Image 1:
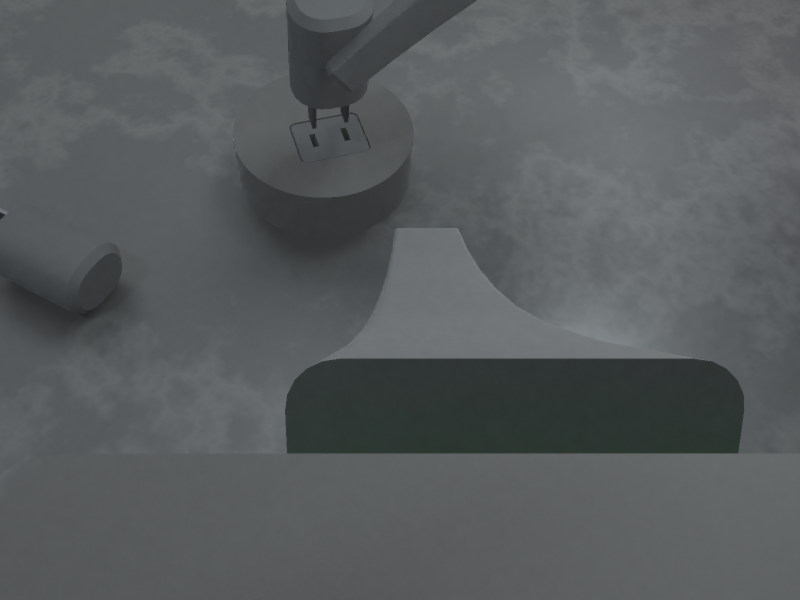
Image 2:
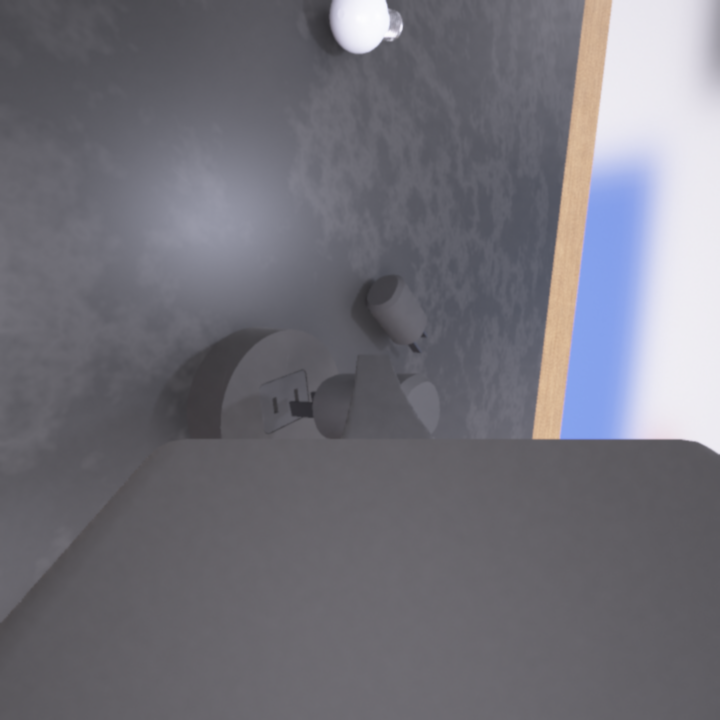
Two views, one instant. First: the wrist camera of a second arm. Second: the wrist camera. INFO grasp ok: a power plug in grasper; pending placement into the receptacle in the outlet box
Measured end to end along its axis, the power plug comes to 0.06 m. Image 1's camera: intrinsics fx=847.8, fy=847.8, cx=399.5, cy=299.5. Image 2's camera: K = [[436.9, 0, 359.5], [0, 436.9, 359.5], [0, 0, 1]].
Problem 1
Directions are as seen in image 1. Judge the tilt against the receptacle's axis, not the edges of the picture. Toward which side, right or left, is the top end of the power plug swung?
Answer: right
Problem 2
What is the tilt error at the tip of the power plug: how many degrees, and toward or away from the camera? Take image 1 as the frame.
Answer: 7° away from the camera
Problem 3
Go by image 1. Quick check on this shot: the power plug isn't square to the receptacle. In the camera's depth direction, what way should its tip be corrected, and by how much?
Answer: Toward the camera, 7°
